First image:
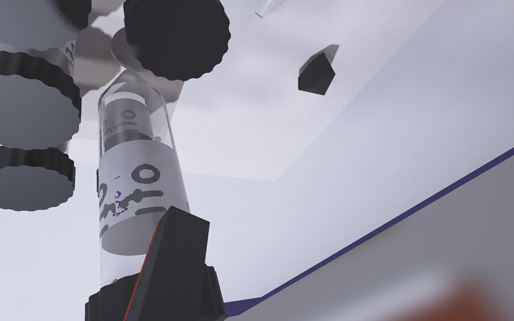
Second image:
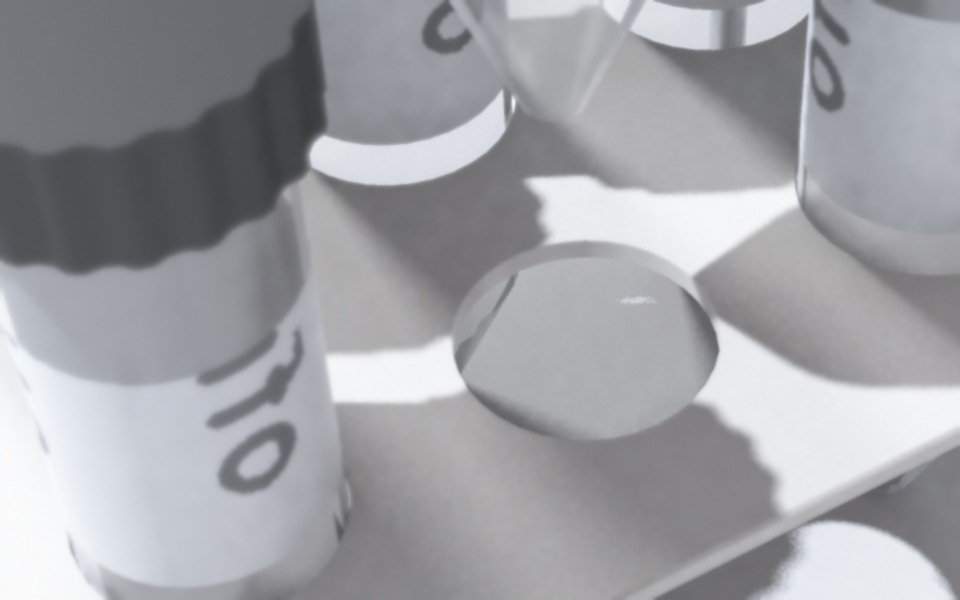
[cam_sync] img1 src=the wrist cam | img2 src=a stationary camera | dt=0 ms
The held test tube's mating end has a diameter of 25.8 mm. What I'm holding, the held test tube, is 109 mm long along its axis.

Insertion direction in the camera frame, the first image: [-0.33, -0.76, 0.57]
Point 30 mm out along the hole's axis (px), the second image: (580, 109)
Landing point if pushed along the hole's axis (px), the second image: (560, 291)
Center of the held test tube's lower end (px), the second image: (553, 97)
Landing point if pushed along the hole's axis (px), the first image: (125, 45)
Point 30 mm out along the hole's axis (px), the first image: (145, 84)
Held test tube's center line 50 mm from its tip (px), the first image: (139, 157)
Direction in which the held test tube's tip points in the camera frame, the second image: [0.05, 0.68, 0.73]
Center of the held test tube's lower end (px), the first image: (129, 75)

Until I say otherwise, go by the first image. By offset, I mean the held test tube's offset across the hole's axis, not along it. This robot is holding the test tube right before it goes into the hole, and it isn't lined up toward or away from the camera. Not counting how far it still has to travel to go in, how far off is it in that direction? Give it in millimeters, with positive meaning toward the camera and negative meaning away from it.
+2.8 mm

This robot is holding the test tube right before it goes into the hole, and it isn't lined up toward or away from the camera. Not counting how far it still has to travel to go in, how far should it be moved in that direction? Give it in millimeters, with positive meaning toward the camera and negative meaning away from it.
-2.8 mm
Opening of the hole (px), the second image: (585, 336)
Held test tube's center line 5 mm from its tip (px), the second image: (552, 56)
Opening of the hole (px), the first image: (139, 50)
